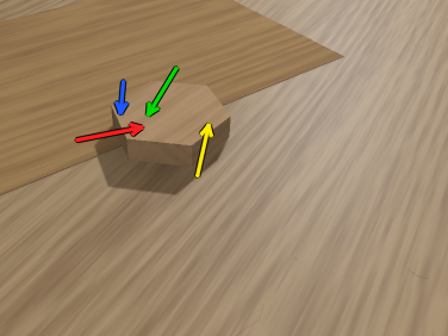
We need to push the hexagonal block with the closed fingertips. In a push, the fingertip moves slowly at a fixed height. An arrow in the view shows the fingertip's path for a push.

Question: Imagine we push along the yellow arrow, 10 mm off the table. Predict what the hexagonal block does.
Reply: It slides, and turns counterclockwise by about 25° (seen from above).

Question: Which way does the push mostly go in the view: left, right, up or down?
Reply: up
